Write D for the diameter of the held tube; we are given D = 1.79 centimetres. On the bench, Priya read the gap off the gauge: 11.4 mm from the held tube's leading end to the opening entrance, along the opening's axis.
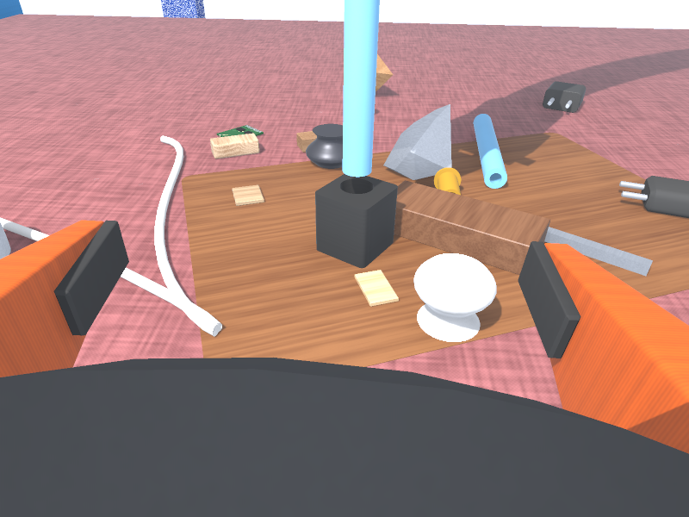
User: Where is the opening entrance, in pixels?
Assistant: (356, 186)

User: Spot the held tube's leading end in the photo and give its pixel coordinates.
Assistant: (357, 170)

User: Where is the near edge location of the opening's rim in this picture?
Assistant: (356, 194)

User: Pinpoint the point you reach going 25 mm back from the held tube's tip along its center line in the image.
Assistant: (358, 131)

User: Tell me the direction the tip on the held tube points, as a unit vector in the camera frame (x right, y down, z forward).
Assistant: [-0.01, 0.83, 0.56]

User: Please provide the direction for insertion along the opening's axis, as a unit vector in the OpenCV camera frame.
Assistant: [-0.01, 0.83, 0.56]

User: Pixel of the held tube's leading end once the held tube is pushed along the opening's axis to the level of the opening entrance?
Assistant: (356, 187)

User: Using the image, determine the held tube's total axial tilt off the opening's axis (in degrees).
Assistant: 0.0
